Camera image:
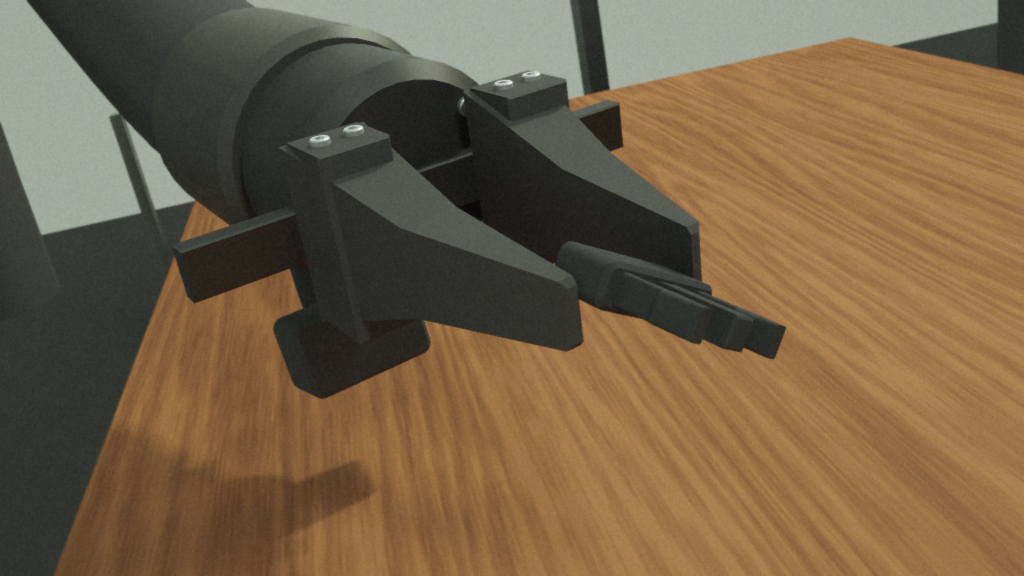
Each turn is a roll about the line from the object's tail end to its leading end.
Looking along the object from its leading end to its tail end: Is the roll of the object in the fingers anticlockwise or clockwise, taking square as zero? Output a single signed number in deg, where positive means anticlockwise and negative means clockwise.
-31
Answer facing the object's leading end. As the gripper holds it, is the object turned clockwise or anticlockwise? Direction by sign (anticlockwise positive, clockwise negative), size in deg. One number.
-31
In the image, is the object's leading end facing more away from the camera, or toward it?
toward
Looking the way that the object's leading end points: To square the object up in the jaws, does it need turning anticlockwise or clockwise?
clockwise
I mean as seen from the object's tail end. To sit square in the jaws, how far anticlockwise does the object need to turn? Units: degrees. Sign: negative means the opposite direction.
-31
